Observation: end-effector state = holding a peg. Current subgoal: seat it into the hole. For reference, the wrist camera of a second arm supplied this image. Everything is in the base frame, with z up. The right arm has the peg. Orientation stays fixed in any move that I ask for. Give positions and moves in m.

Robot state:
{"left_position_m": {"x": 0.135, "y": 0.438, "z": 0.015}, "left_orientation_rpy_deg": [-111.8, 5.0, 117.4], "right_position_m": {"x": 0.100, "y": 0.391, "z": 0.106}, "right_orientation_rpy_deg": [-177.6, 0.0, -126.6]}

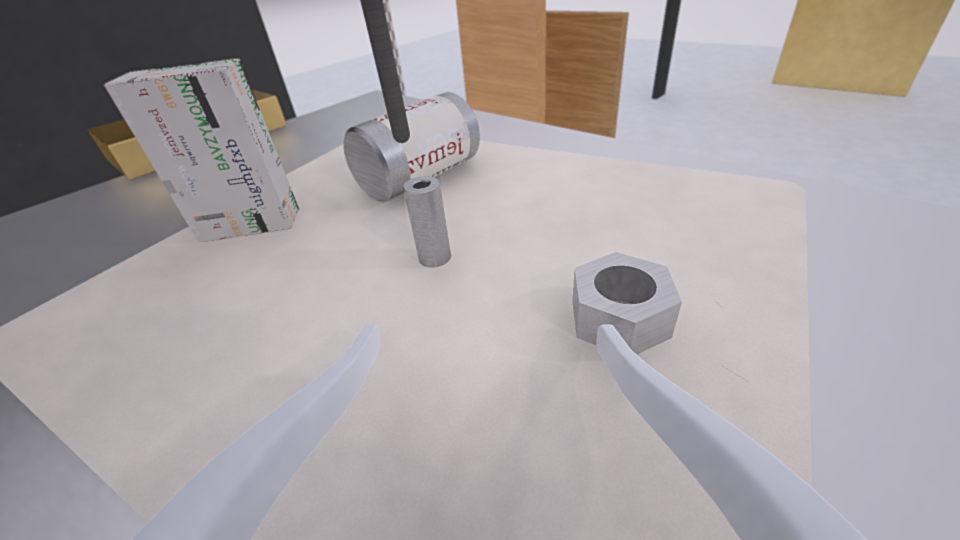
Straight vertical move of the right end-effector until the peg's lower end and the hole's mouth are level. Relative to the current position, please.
{"x": 0.000, "y": 0.000, "z": -0.020}
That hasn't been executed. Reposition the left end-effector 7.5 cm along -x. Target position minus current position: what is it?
{"x": -0.075, "y": 0.000, "z": 0.000}
